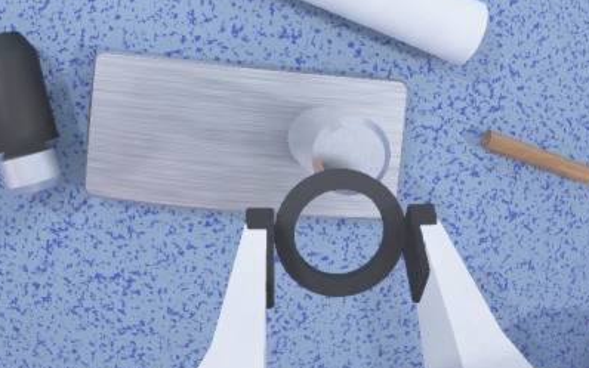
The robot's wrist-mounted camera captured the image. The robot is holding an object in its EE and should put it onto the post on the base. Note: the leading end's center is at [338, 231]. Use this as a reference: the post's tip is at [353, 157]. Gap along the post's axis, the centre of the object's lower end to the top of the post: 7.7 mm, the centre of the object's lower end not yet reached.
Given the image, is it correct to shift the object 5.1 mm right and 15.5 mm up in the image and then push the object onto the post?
No. Tilt the object's rear end 6.1° right and 3.7° down in the image, pivoting on its leading end. Then make that move, and push it straight on.
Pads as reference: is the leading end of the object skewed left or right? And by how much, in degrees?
0.0°
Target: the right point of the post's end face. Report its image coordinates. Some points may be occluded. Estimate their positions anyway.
[384, 155]
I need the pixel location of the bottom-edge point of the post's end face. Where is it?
[353, 188]
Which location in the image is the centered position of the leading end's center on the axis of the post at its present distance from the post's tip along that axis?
[362, 161]
